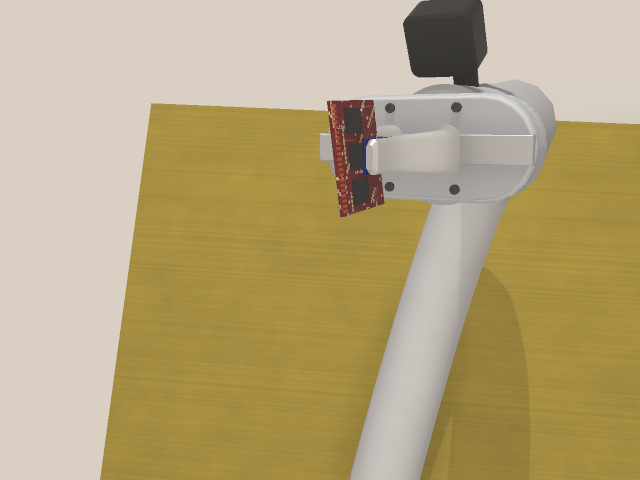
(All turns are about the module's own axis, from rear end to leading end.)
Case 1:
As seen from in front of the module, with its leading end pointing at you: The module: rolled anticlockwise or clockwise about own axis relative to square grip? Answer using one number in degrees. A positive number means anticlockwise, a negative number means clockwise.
7
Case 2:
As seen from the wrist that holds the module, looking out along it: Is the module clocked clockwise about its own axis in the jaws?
Yes
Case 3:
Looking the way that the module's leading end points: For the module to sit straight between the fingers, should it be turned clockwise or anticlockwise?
Anticlockwise
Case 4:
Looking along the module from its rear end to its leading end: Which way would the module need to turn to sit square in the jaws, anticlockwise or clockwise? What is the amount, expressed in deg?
Anticlockwise, 7°
